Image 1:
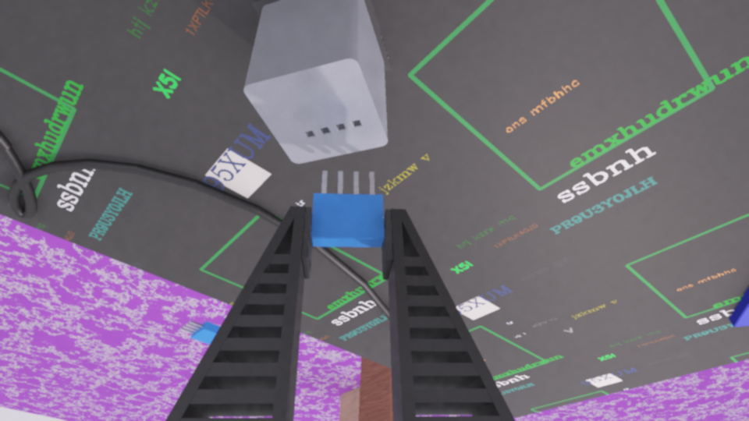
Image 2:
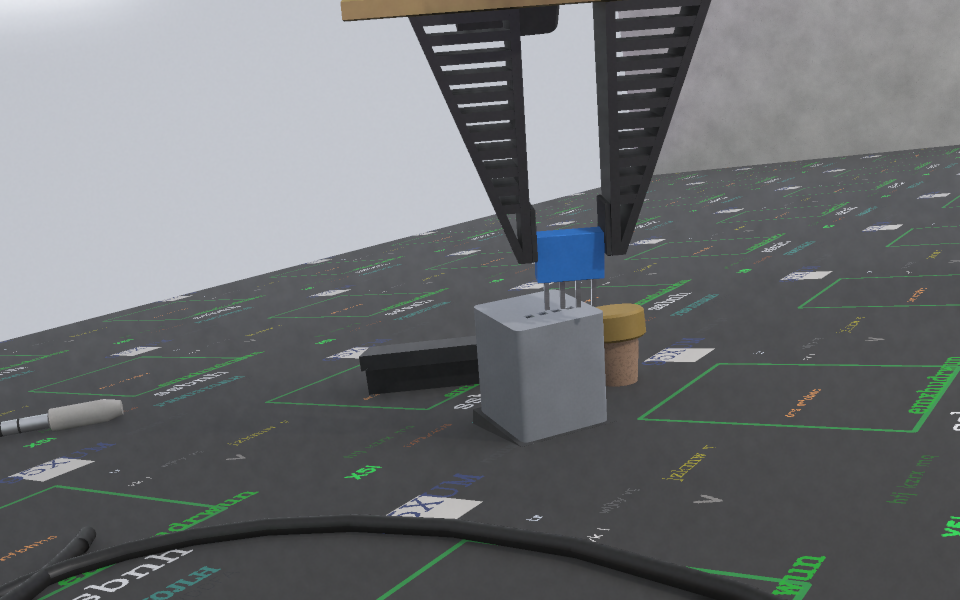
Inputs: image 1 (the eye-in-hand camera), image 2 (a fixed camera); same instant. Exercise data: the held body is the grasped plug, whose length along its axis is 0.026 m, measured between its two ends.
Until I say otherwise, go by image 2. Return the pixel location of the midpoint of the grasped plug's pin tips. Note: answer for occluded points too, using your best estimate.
(570, 307)
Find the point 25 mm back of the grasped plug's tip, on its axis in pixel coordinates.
(568, 233)
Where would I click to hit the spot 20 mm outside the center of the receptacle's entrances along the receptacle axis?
(546, 254)
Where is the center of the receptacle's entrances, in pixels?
(549, 312)
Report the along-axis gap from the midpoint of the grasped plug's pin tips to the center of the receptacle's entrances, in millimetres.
5 mm
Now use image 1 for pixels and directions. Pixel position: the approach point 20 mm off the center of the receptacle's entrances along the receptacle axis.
(330, 180)
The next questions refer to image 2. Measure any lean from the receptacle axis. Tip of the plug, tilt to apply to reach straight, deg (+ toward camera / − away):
3.8°
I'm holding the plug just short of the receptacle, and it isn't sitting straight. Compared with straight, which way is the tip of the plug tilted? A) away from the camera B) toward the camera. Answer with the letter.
A
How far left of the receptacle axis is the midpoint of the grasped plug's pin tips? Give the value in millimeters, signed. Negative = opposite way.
-7
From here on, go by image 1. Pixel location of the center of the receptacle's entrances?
(333, 129)
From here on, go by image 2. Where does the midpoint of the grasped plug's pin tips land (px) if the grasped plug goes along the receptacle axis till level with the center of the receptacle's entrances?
(571, 323)
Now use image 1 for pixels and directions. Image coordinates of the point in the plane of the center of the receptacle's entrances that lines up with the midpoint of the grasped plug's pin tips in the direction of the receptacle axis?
(348, 160)
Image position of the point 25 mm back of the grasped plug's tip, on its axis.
(347, 241)
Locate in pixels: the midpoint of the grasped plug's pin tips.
(348, 172)
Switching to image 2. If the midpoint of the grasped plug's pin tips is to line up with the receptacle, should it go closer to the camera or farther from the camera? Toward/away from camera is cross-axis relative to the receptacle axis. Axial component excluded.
farther
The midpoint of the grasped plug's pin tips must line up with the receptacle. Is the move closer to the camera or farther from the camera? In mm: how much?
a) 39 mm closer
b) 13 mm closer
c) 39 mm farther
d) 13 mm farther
d
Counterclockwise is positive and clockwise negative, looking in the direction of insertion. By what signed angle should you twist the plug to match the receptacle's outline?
+20.5°
